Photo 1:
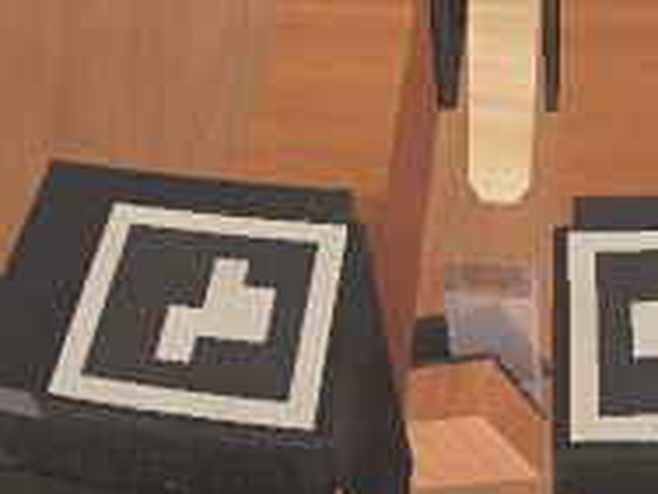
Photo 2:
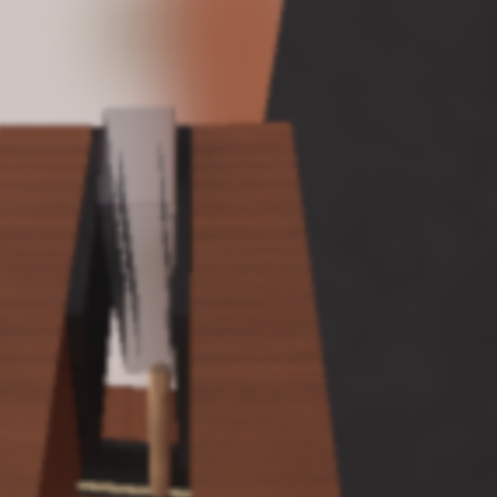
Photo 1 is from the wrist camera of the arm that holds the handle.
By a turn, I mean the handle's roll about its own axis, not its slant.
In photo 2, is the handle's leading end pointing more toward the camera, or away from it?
toward
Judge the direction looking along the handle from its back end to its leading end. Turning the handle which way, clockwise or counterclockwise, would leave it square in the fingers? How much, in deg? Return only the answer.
5° counterclockwise
